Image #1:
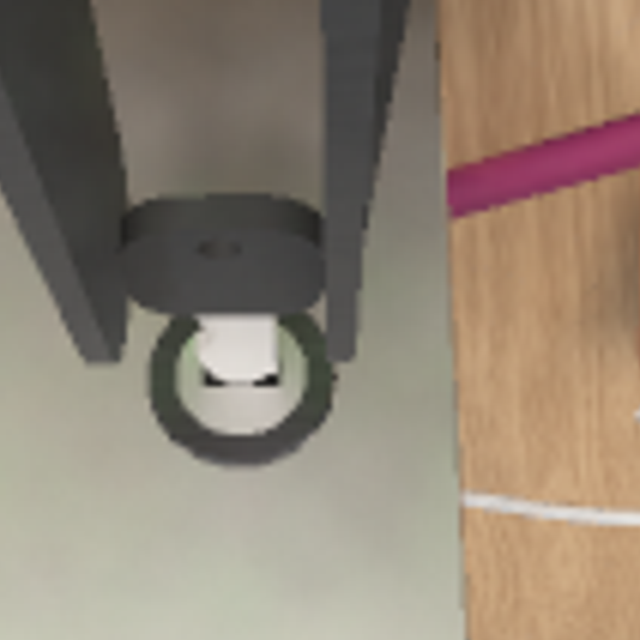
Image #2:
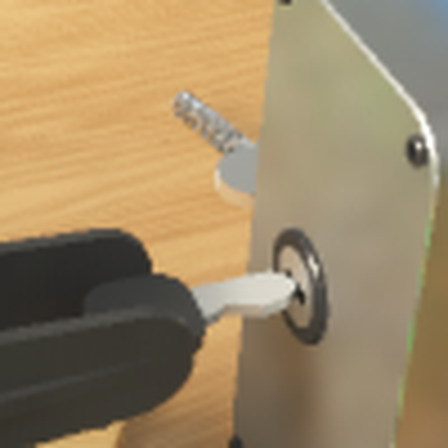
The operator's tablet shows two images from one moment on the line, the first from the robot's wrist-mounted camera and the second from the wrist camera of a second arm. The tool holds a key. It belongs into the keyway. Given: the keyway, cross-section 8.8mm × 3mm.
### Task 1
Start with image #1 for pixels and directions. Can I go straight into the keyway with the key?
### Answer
Yes. It's lined up and straight, so push it straight in.
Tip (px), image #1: [239, 371]
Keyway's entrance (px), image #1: [241, 373]
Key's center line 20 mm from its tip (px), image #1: [228, 295]
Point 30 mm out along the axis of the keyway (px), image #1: [222, 252]
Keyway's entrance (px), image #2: [295, 286]
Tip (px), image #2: [294, 288]
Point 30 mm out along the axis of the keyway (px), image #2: [134, 322]
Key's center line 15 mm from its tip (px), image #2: [215, 305]
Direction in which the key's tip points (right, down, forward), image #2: [0.90, -0.12, 0.41]
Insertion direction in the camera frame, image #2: [0.90, -0.12, 0.42]
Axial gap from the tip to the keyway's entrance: 0.3 mm
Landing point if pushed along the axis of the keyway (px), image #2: [295, 287]
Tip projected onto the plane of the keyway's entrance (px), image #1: [239, 372]
